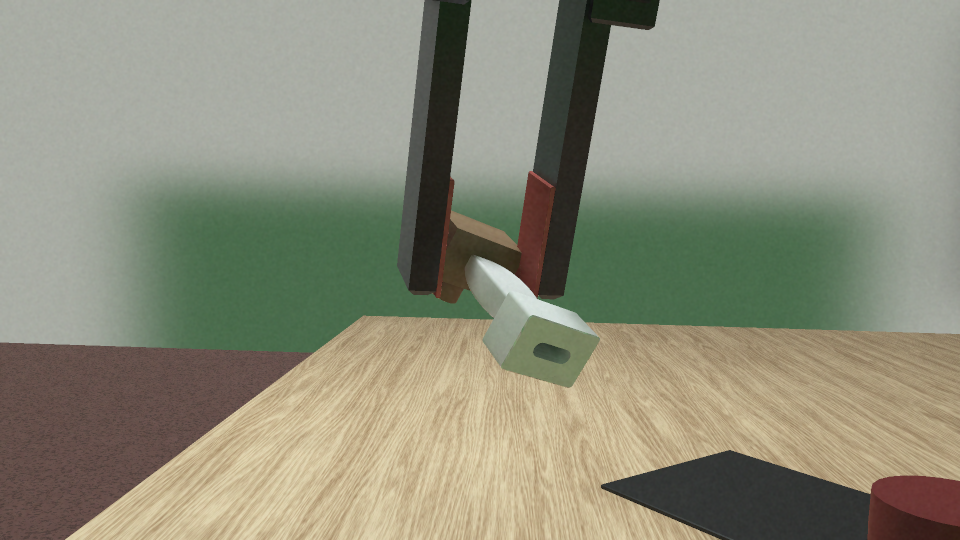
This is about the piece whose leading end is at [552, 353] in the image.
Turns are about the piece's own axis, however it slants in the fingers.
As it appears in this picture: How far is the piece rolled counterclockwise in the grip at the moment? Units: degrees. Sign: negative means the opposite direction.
-20

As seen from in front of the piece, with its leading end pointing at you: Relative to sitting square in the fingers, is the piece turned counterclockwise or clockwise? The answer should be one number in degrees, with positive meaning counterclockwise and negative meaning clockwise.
-20
